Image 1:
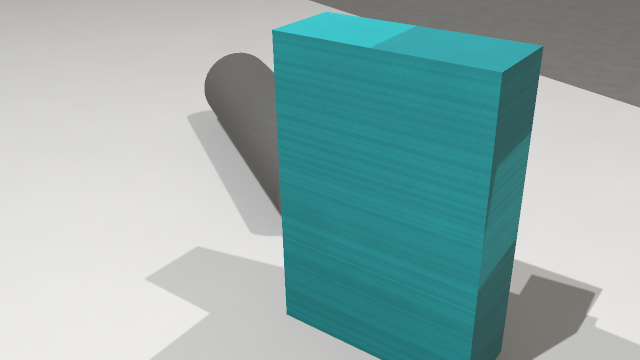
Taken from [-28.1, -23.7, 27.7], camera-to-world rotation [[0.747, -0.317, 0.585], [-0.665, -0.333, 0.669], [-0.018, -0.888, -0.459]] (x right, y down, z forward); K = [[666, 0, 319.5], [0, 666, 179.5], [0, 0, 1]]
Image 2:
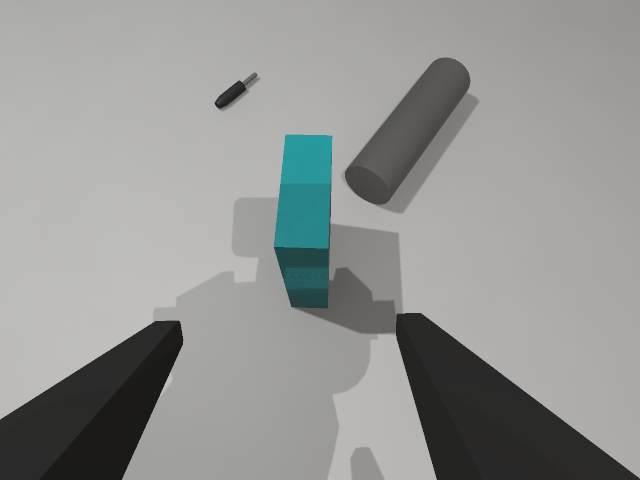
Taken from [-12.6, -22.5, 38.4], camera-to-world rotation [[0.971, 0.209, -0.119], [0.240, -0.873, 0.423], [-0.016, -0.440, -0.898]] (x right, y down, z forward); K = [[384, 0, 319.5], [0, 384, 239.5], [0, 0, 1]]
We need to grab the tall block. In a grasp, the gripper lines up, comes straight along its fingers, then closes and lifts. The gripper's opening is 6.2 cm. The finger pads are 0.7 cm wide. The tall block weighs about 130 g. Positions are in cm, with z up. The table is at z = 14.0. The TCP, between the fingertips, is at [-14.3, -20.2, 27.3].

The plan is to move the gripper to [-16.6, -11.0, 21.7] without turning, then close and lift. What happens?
It's held firmly, and lifts cleanly.
